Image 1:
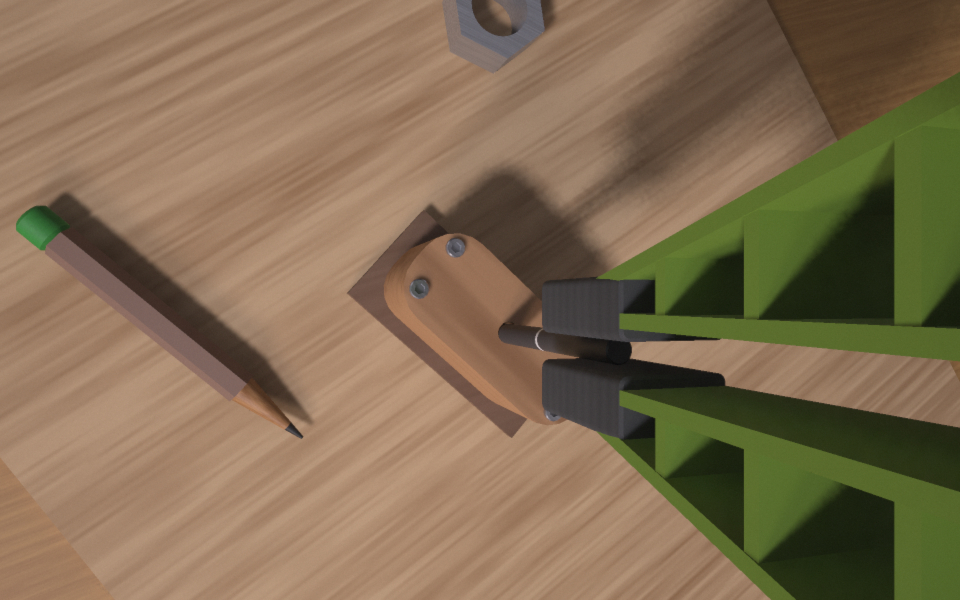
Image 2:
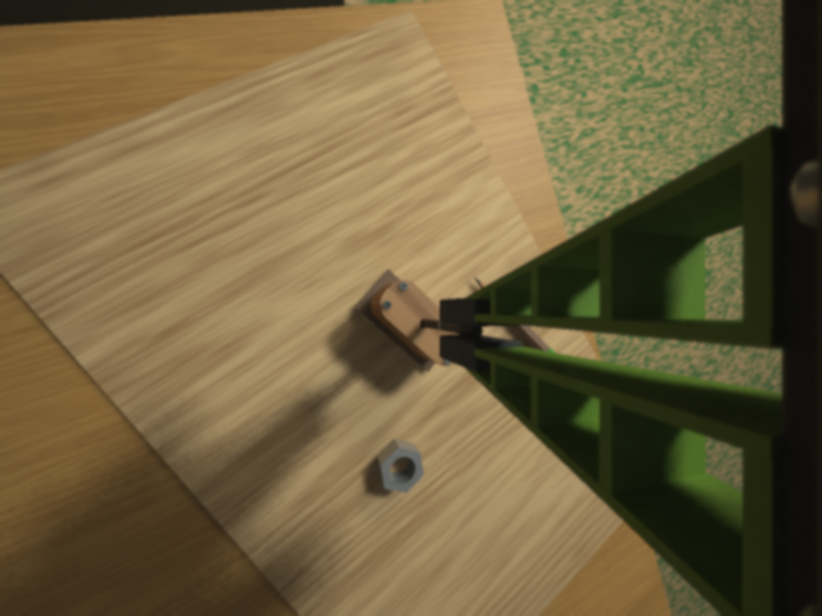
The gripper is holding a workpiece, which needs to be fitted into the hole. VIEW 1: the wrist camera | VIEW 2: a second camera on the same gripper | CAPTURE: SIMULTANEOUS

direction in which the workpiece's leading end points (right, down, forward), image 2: [-0.29, 0.00, 0.96]
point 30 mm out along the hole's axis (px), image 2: (445, 326)
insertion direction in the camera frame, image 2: [-0.29, 0.00, 0.96]
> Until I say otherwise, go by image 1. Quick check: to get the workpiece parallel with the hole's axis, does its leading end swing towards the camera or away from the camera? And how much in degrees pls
0°
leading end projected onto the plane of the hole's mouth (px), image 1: (506, 333)
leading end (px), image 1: (507, 333)
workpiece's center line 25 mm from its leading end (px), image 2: (443, 325)
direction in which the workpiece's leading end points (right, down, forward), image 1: [-0.29, 0.00, 0.96]
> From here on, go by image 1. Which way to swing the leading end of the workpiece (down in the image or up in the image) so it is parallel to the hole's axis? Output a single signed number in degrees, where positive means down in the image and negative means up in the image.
0
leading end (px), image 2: (425, 323)
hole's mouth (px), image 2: (424, 323)
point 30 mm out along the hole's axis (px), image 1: (556, 339)
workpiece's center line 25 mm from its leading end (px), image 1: (546, 339)
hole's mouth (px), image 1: (508, 332)
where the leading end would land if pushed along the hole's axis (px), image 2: (425, 323)
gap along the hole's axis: 1.1 mm
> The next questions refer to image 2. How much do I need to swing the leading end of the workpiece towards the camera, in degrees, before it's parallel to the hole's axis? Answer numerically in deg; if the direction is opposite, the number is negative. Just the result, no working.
0
